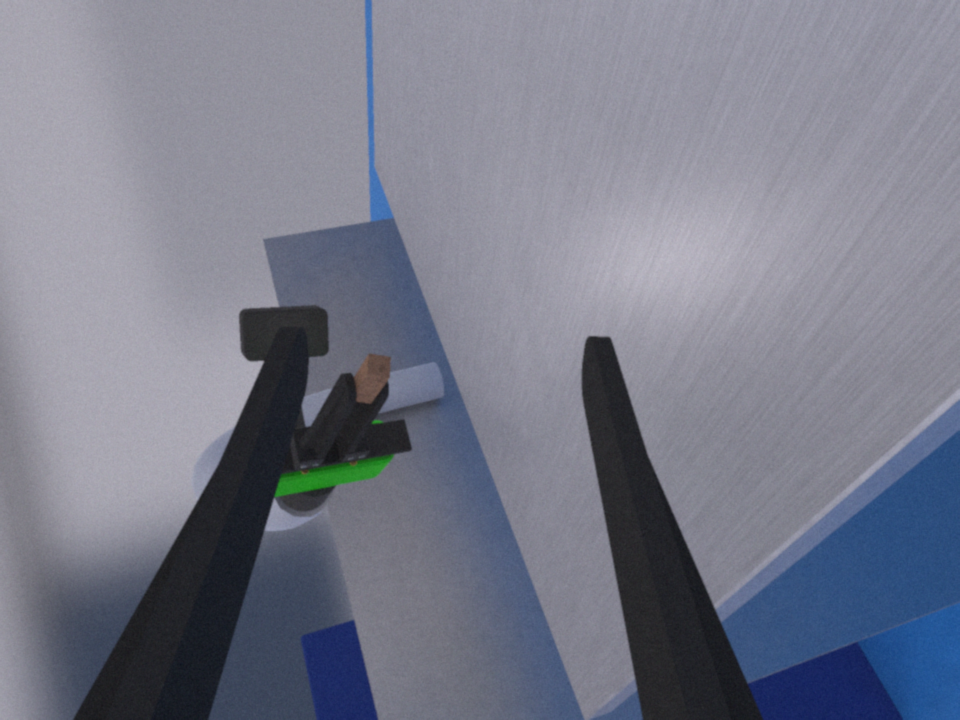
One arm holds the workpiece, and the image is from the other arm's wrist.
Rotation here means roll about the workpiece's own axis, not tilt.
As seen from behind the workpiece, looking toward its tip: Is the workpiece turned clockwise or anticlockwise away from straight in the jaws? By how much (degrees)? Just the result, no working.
Anticlockwise, 16°

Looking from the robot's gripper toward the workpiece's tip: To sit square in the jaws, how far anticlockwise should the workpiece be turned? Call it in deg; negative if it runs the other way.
-16

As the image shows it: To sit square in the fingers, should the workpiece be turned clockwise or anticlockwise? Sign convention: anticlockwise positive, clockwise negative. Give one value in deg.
+16
